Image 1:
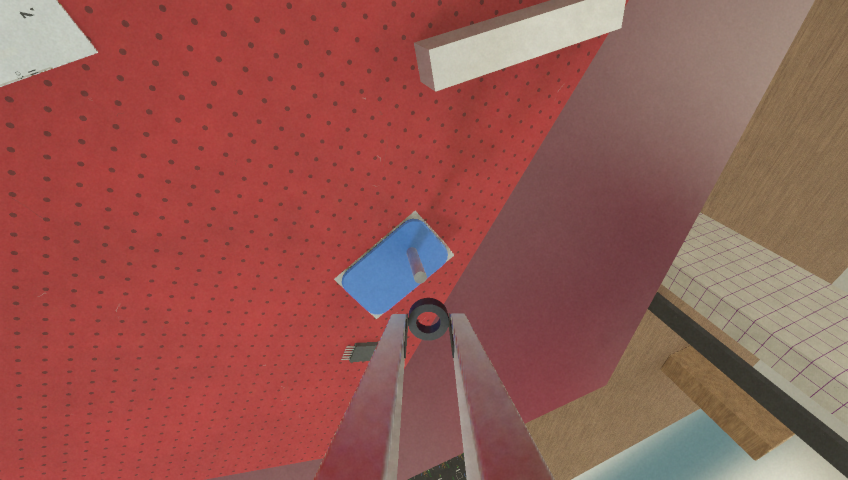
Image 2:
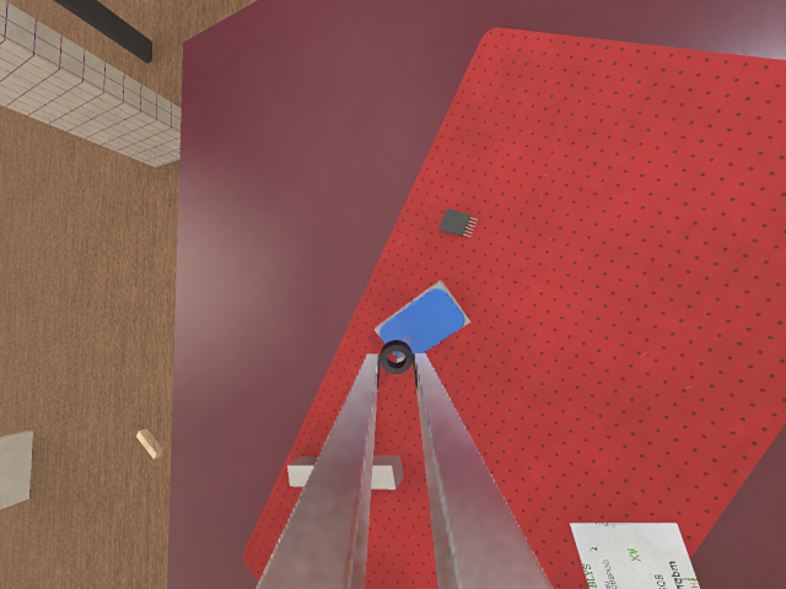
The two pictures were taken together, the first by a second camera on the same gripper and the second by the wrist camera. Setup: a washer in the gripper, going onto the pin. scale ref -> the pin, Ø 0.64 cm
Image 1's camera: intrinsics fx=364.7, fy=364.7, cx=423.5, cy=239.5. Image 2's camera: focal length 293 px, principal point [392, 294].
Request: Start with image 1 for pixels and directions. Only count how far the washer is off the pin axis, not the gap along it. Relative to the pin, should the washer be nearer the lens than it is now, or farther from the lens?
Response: Nearer
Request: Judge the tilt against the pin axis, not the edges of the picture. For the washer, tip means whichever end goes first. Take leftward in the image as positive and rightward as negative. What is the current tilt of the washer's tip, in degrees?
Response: -8°
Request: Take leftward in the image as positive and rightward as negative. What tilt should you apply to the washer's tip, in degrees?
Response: 8°
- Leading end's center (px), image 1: [428, 315]
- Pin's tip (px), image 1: [420, 277]
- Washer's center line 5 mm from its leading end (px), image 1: [428, 320]
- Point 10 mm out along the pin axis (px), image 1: [423, 286]
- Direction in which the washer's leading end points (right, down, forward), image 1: [0.00, -0.30, 0.95]
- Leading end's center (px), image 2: [396, 354]
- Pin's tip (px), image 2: [401, 362]
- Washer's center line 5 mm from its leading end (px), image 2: [396, 358]
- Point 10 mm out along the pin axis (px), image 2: [399, 370]
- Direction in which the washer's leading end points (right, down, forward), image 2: [0.00, -0.30, 0.95]
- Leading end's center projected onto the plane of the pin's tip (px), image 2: [399, 343]
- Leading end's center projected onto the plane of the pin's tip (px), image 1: [423, 300]
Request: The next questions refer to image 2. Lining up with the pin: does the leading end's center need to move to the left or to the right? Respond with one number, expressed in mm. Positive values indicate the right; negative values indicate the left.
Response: +4
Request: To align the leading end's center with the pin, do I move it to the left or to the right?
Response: Right
